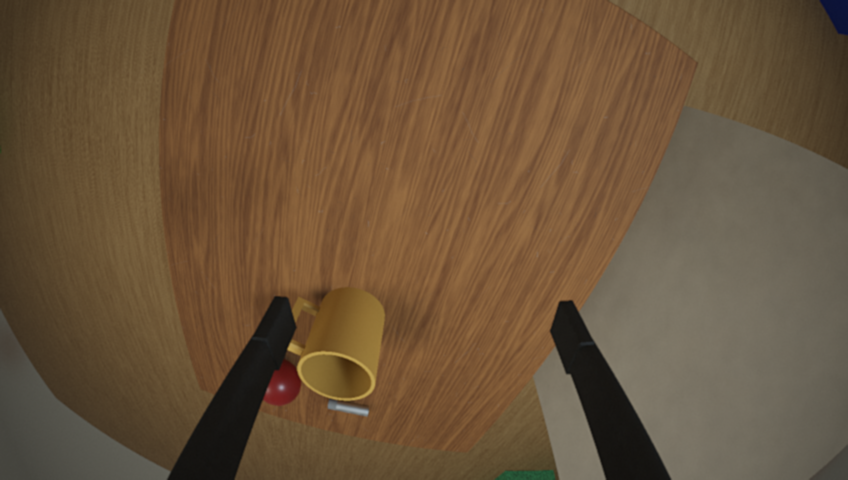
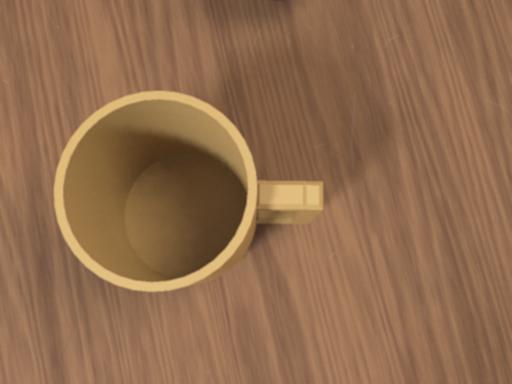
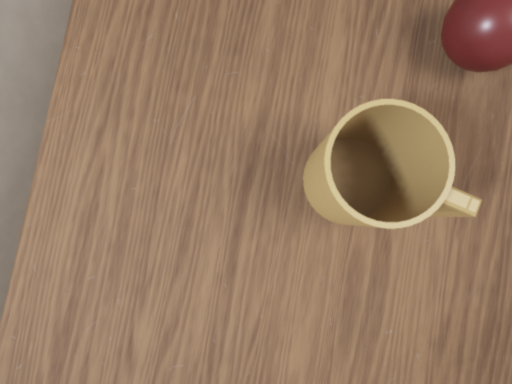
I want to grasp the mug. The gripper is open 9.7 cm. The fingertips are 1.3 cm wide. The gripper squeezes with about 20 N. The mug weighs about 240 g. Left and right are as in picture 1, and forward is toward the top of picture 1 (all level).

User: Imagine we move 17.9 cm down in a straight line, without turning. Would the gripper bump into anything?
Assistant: No.
